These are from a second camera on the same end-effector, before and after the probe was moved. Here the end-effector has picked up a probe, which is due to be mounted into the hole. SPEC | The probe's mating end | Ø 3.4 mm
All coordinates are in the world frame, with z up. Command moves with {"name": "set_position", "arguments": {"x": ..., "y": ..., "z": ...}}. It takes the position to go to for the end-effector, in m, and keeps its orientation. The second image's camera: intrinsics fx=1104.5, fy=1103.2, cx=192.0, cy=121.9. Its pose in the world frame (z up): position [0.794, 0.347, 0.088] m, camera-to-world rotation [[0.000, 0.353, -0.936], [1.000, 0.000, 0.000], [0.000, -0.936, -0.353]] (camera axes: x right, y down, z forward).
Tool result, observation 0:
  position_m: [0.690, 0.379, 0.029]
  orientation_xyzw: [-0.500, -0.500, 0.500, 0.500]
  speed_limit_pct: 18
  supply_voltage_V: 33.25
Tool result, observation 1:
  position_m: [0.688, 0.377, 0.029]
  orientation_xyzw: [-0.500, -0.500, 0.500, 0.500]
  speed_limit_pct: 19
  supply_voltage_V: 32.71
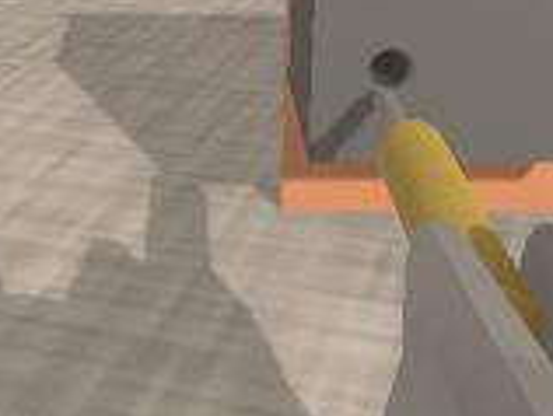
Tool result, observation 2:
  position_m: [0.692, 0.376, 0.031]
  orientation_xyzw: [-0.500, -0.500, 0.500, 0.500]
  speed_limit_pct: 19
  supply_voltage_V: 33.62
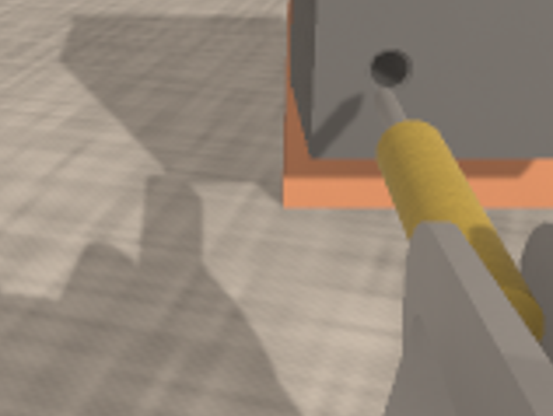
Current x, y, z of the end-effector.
[0.692, 0.376, 0.031]
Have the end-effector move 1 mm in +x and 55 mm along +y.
{"name": "set_position", "arguments": {"x": 0.693, "y": 0.431, "z": 0.031}}
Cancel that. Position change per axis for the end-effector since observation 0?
[0.002, -0.003, 0.002]
